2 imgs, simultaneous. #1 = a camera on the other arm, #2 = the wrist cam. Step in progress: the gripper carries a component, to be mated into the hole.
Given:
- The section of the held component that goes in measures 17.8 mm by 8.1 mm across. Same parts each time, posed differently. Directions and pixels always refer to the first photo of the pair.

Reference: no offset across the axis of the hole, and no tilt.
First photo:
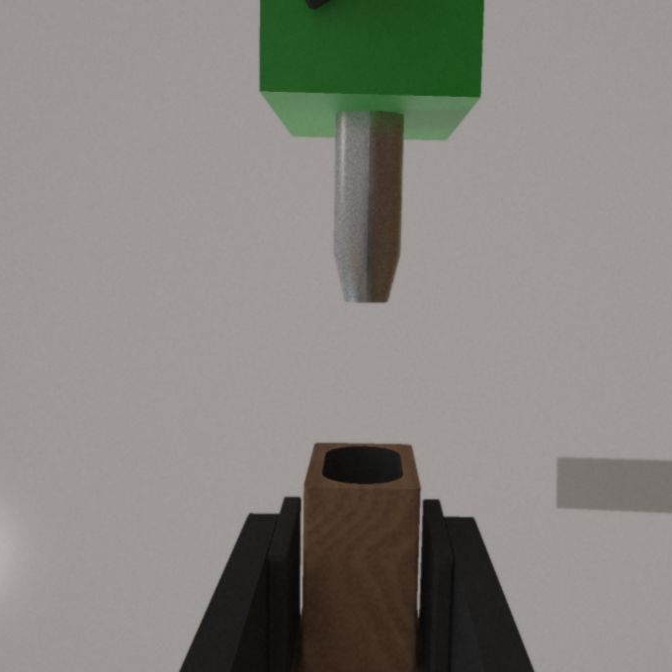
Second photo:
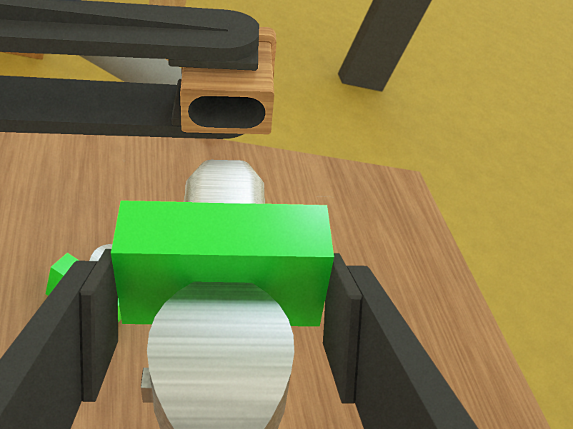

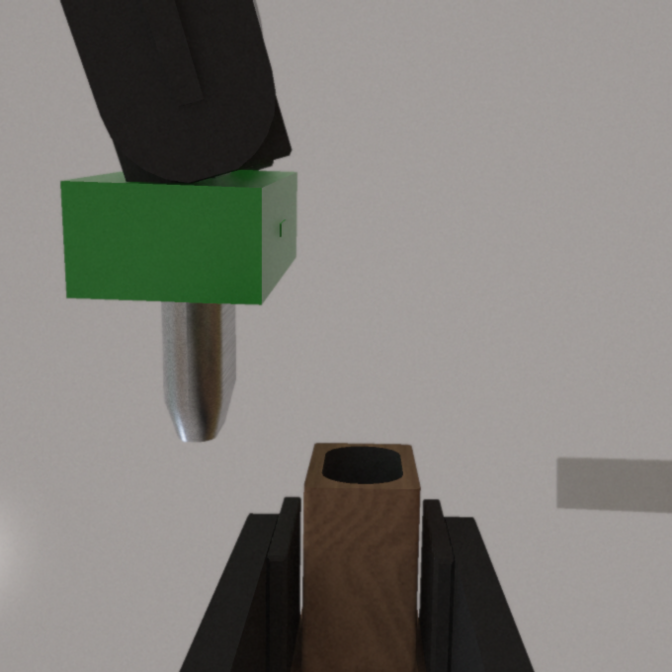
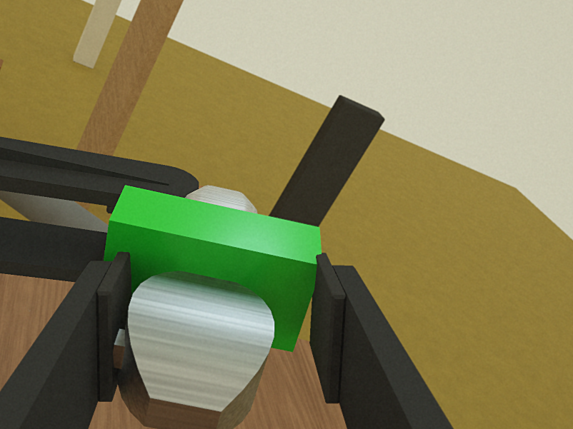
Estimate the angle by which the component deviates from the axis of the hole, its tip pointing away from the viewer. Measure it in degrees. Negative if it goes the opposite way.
+6.7
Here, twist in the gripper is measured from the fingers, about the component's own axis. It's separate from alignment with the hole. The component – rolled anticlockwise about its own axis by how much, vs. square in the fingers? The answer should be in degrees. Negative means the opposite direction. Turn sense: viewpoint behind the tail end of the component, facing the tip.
-10.2
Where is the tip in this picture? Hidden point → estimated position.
(202, 428)
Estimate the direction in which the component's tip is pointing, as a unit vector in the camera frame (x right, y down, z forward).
[-0.04, 0.97, 0.25]

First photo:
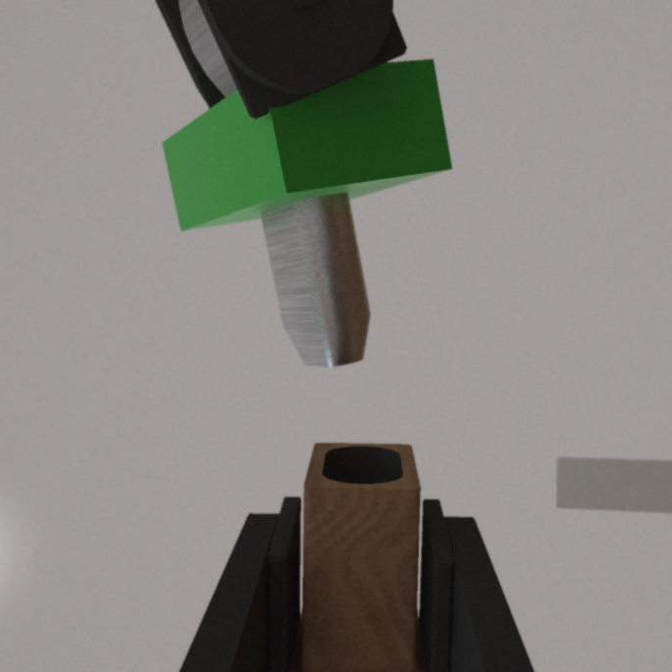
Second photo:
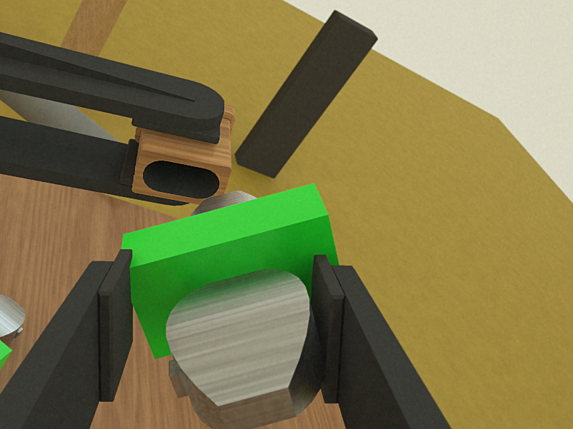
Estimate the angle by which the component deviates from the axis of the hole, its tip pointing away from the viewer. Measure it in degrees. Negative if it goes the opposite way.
-0.8
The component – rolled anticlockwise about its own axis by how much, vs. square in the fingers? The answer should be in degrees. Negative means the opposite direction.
+15.9
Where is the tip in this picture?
(333, 362)
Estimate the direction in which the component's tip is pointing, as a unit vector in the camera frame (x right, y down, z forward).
[0.18, 0.98, 0.12]
